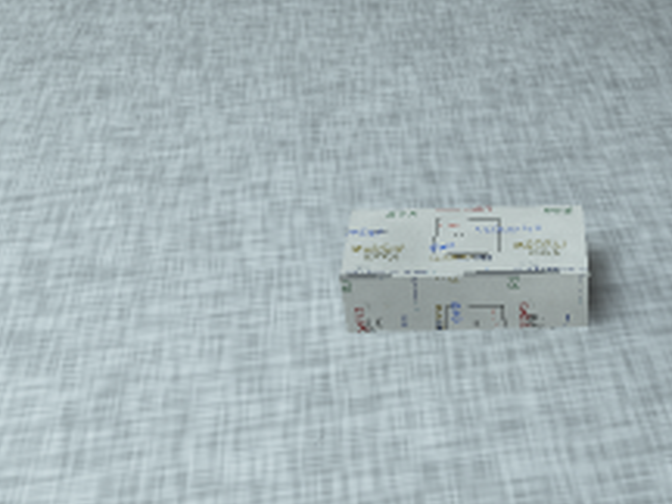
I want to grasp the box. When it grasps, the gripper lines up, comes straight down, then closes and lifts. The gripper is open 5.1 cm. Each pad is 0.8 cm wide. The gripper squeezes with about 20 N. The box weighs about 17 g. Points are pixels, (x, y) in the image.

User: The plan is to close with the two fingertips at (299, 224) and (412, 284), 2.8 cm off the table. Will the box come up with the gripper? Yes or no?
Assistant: No
